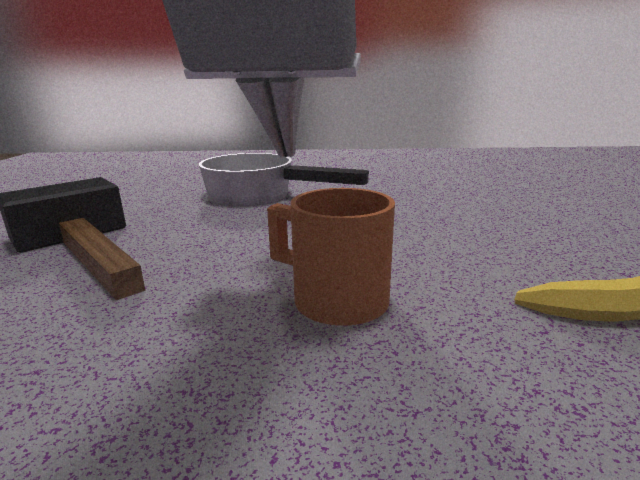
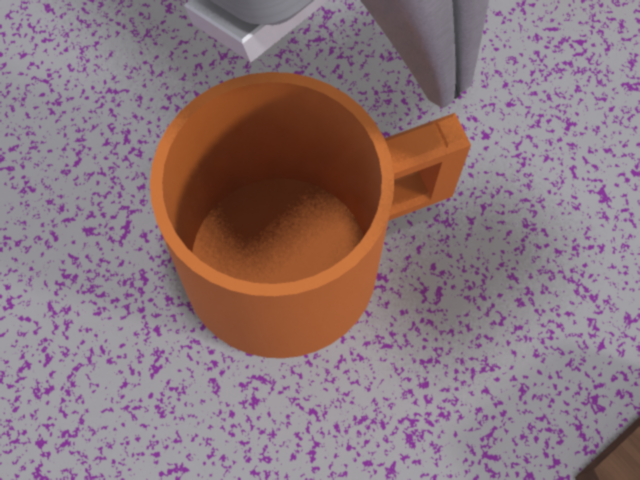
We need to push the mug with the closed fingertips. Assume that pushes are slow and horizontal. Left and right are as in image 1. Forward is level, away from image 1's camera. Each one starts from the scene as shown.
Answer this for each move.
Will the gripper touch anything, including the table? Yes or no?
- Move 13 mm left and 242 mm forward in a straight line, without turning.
No
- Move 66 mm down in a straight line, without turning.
Yes
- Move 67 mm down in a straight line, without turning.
Yes
